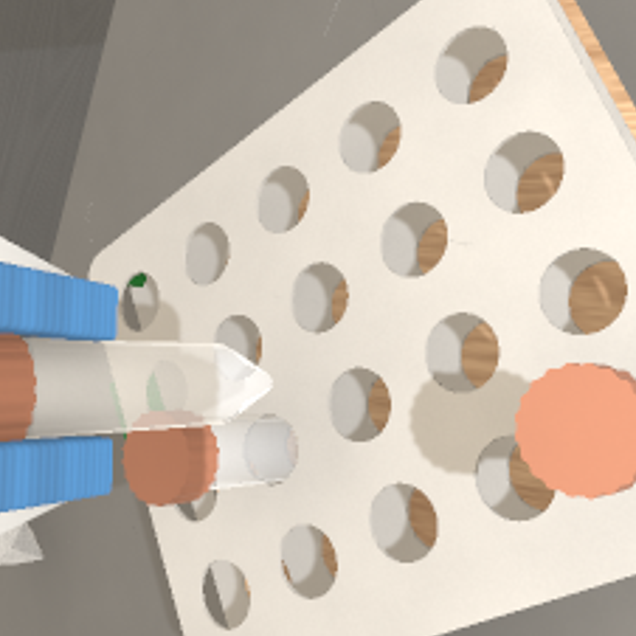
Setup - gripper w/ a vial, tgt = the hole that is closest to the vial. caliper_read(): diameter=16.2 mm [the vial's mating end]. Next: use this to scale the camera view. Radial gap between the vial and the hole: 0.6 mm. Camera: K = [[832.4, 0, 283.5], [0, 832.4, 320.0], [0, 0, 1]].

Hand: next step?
Tilt the vial's back end 2° up in the image and 4° toward the camera, pivoting on its tip. Shift the vial 0.0046 m down in the image and 0.0073 m toward the camera. Then push it straight in.

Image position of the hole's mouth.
[358, 404]

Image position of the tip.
[265, 382]

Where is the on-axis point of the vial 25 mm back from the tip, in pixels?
[177, 384]

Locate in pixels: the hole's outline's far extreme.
[327, 404]

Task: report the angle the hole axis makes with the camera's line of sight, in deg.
32°

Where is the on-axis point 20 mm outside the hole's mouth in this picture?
[308, 404]

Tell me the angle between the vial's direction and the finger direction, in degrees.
17°

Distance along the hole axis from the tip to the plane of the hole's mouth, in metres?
0.0259 m

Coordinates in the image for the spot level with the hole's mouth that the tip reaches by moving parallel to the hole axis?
[332, 384]

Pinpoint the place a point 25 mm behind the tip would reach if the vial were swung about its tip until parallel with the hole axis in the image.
[183, 380]
